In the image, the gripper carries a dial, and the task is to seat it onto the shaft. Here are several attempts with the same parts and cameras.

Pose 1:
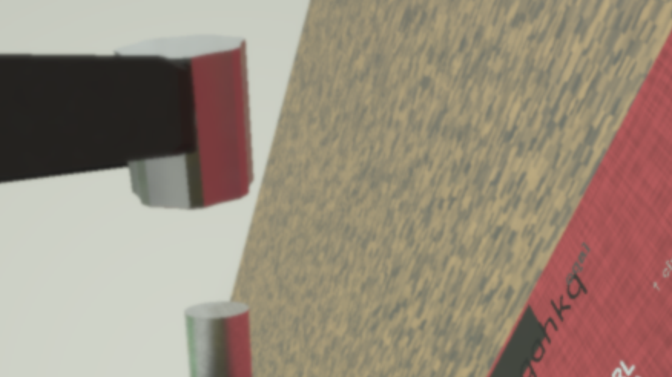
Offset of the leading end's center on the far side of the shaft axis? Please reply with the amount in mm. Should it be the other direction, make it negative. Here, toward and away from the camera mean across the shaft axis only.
2.4
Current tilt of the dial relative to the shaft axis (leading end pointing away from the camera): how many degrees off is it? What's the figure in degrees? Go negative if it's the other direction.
10
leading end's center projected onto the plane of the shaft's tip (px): [202, 305]

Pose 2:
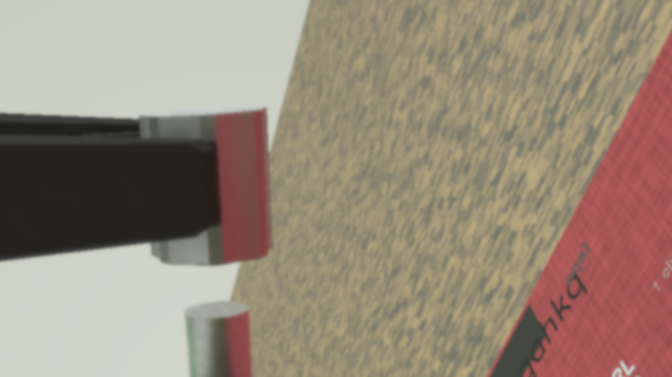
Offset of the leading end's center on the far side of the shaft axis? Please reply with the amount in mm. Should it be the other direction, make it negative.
0.0
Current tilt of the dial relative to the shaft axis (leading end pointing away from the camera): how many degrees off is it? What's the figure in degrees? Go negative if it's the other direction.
0
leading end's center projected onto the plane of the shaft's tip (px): [216, 309]
